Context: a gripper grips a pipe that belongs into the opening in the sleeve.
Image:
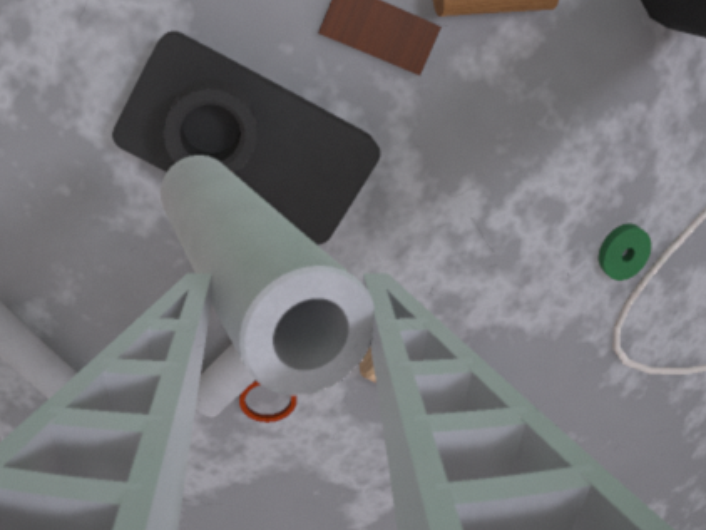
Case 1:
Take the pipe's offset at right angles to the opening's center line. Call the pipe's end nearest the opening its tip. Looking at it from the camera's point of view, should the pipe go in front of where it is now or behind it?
behind
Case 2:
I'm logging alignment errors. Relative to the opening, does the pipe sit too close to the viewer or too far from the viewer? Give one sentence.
It sits too close to the viewer.
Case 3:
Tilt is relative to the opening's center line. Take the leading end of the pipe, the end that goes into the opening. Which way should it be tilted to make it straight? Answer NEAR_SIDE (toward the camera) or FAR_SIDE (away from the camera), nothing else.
NEAR_SIDE
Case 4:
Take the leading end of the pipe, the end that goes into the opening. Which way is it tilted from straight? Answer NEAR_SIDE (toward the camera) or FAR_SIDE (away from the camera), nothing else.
FAR_SIDE
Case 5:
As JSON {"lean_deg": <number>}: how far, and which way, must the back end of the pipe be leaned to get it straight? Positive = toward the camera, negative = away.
{"lean_deg": -10}
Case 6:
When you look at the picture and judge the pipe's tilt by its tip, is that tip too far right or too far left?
The tip is too far left.
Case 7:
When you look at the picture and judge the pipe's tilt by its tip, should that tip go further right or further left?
The tip should go further right.
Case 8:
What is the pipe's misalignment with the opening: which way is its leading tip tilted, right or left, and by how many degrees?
Left, 12 degrees
